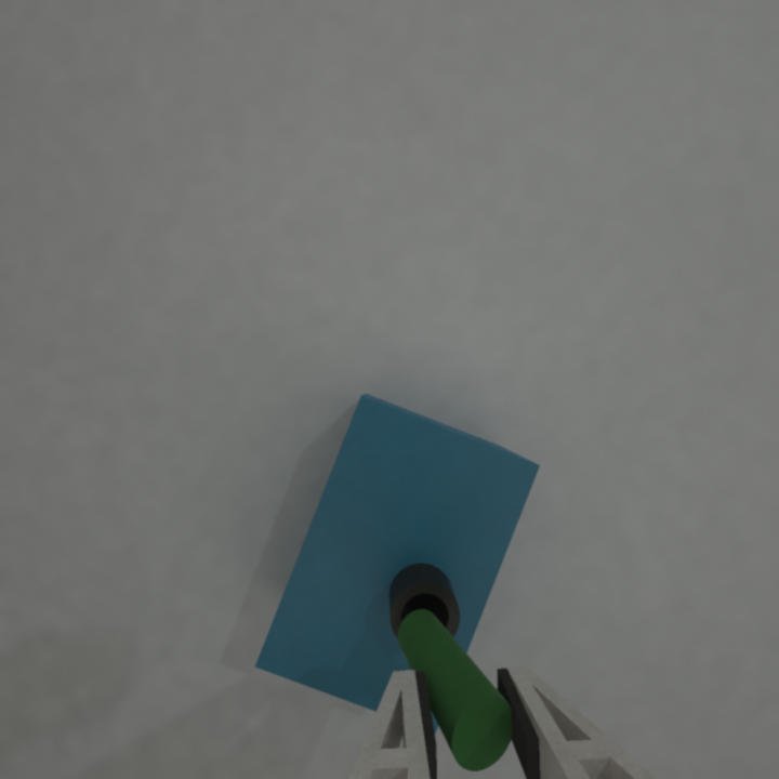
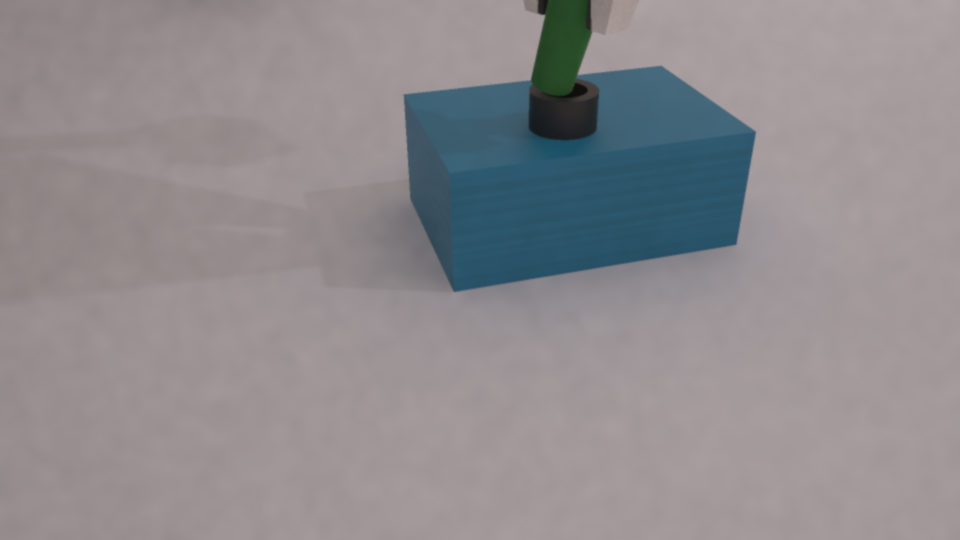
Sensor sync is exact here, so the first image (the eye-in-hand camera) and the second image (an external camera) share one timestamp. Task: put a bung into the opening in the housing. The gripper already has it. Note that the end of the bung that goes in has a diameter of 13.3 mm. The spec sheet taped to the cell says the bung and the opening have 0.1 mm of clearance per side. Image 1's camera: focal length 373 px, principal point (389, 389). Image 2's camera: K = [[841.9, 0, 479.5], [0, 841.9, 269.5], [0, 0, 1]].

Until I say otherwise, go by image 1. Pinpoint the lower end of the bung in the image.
(418, 631)
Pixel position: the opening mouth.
(425, 617)
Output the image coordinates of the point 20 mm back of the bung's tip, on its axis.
(453, 685)
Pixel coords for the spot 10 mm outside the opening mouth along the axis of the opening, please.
(429, 641)
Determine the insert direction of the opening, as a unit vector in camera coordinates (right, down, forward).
[-0.02, -0.01, 1.00]
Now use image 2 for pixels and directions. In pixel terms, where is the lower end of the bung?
(551, 83)
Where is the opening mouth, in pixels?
(564, 89)
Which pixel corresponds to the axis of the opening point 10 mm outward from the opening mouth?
(565, 54)
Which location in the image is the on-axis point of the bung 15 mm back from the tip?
(565, 36)
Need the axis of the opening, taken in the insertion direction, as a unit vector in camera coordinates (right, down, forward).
[0.01, 0.85, 0.53]
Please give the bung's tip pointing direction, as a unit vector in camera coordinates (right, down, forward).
[-0.18, 0.68, 0.71]
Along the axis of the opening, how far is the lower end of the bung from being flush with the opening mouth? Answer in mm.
2.0 mm
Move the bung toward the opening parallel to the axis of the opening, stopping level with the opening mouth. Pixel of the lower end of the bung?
(551, 89)
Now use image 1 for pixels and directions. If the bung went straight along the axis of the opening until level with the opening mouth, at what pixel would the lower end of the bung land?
(417, 627)
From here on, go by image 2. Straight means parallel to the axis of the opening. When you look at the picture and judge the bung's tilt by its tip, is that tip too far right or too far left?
The tip is too far left.
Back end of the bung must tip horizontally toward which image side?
Left
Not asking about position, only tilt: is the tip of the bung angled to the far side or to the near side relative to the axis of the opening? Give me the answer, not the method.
far side
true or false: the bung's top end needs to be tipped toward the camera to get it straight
false
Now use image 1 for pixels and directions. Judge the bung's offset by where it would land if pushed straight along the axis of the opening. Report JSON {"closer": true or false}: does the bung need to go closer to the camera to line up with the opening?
{"closer": true}
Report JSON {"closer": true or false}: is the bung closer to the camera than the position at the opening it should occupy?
{"closer": false}
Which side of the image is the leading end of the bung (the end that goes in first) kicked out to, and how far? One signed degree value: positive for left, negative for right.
17°
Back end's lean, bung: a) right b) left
a
